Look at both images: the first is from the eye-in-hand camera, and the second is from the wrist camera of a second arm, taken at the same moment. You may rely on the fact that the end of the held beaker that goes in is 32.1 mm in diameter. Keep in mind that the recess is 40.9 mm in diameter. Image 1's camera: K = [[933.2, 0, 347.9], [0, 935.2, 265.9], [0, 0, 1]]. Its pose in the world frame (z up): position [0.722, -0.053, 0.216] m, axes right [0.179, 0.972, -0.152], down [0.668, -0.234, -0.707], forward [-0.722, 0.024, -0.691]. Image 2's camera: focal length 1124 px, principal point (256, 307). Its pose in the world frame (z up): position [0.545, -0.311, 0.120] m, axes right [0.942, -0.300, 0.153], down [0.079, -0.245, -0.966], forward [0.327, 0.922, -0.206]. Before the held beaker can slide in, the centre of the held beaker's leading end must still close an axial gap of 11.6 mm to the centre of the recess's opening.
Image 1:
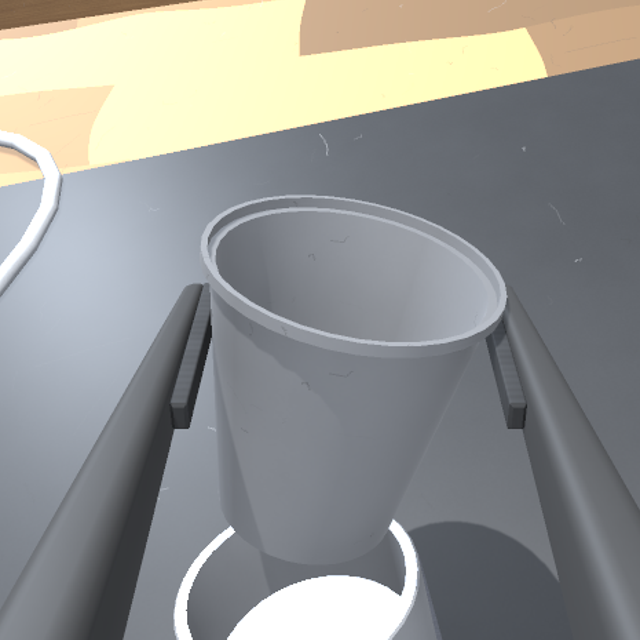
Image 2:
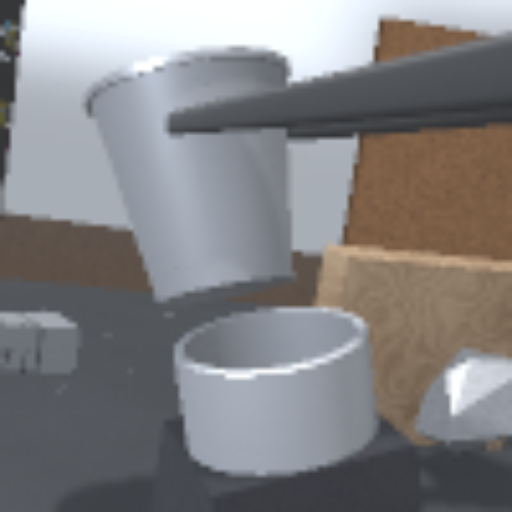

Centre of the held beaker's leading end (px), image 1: (305, 499)
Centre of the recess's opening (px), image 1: (295, 582)
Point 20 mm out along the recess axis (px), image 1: (269, 499)
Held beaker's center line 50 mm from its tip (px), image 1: (355, 261)
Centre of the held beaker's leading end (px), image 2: (225, 291)
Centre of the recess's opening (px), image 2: (270, 337)
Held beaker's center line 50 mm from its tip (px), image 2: (187, 85)
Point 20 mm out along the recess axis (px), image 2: (259, 255)
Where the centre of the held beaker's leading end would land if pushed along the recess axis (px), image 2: (232, 338)
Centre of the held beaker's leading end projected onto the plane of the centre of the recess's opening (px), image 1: (319, 545)
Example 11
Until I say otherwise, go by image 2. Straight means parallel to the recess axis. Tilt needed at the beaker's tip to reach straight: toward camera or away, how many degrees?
Away, 22°
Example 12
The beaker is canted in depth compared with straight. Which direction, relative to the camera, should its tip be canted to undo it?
Away from the camera
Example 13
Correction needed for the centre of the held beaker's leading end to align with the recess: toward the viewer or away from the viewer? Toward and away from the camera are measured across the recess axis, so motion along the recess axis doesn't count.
Toward
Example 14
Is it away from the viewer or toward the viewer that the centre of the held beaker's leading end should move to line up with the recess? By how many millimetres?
Toward, 3 mm
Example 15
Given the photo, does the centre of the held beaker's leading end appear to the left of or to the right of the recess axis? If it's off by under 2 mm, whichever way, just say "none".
Left
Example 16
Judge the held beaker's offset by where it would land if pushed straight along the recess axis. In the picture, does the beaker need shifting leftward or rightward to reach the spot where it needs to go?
It needs shifting rightward.
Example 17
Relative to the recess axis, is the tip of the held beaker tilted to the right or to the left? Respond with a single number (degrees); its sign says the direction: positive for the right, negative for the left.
+3
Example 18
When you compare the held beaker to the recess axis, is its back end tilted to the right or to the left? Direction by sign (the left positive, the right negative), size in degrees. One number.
+3
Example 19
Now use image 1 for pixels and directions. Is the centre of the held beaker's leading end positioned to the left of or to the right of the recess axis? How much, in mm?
Right, 6 mm
